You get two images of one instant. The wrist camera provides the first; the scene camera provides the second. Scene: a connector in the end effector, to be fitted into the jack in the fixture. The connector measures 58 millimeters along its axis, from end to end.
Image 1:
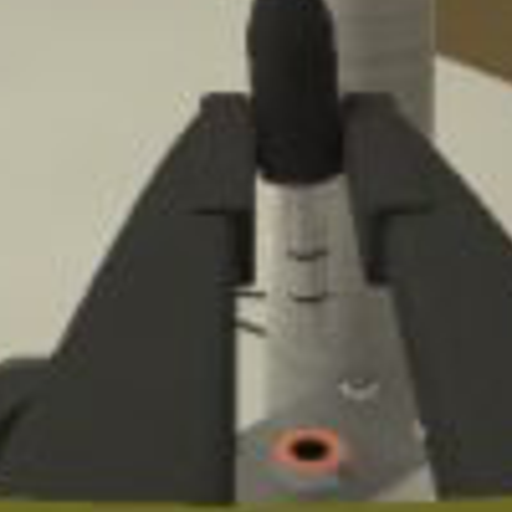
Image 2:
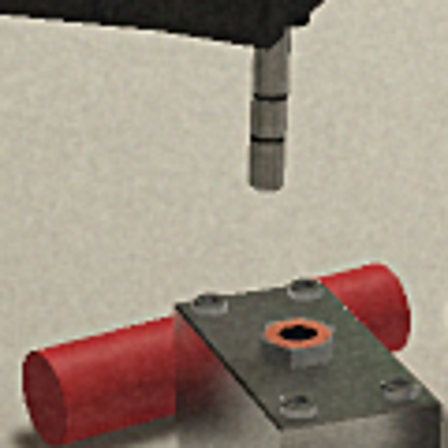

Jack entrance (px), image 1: (310, 449)
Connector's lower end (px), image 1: (314, 342)
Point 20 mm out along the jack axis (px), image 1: (313, 355)
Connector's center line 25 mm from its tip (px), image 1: (303, 199)
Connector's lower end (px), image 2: (265, 188)
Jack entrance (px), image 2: (297, 333)
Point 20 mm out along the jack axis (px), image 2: (297, 229)
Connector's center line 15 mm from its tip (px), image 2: (269, 105)
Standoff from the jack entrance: 27 mm
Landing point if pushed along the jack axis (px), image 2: (267, 328)
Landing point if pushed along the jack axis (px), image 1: (310, 471)

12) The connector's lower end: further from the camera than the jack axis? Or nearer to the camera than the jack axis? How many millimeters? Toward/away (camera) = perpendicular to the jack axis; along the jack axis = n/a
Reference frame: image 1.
Nearer, 6 mm

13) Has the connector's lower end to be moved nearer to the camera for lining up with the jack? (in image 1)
No

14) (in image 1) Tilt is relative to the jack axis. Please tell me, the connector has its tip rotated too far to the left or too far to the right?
Too far to the right.

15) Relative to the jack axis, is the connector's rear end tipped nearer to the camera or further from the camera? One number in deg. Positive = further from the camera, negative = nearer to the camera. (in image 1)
1

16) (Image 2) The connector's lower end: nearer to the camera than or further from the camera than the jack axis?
Further

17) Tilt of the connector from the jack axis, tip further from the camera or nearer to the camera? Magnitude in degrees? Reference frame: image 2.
Nearer, 4°
